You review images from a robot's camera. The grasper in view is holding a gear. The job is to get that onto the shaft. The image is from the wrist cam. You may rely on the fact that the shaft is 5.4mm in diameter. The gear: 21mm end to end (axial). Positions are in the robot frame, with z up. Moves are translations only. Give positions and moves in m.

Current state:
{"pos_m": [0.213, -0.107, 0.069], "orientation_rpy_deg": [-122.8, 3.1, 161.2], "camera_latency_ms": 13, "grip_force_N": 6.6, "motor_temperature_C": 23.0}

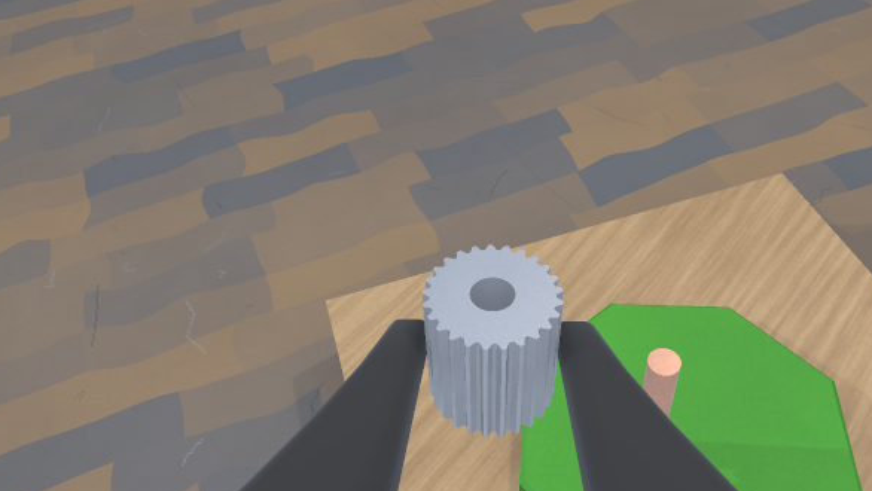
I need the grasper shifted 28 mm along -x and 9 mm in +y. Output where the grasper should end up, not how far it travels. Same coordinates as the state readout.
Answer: [0.185, -0.098, 0.069]
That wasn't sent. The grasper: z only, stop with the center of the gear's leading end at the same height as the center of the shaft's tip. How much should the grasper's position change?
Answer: [0.000, 0.000, -0.003]
